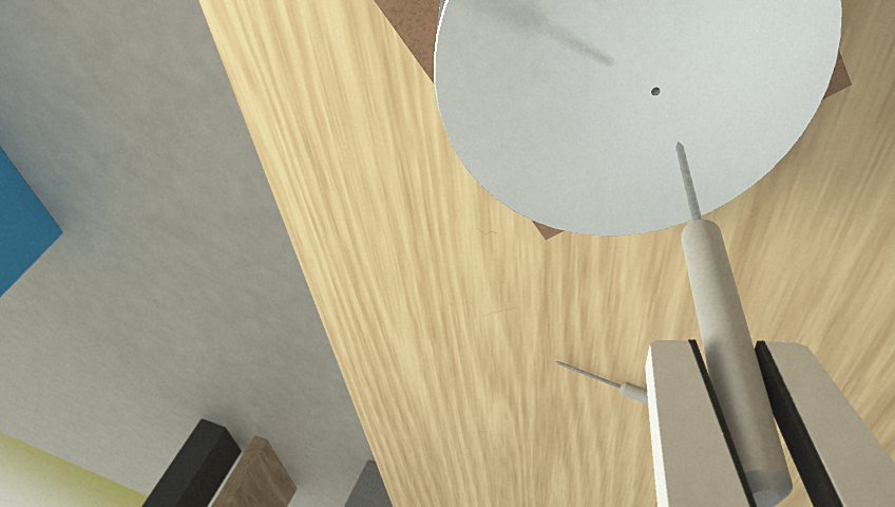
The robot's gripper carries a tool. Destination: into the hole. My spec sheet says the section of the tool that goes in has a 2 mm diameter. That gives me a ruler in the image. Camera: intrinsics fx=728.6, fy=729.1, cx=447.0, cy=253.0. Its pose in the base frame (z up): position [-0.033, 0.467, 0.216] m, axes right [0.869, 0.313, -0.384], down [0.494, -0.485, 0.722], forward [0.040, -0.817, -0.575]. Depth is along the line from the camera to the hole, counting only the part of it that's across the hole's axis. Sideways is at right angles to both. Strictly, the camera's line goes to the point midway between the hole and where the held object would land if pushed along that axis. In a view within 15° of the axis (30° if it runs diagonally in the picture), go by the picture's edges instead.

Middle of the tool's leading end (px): [678, 142]
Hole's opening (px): [655, 91]
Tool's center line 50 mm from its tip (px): [708, 266]
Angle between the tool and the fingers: 7°
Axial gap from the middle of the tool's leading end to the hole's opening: 29 mm
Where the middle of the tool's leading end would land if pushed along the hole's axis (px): [653, 93]
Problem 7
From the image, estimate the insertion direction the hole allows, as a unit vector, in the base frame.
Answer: [-0.24, -0.37, -0.90]
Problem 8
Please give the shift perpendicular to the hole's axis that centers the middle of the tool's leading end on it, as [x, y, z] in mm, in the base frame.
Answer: [0.2, 0.5, -0.3]
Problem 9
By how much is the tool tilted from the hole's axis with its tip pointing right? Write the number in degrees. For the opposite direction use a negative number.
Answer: 6
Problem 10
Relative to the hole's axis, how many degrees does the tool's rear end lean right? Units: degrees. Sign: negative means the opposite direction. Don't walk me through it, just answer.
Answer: -6
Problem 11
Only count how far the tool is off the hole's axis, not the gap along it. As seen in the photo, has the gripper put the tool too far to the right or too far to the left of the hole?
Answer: It has put it too far to the left.
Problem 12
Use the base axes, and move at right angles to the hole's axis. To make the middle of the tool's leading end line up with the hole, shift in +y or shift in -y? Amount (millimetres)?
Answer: +y, 1 mm
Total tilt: 7°
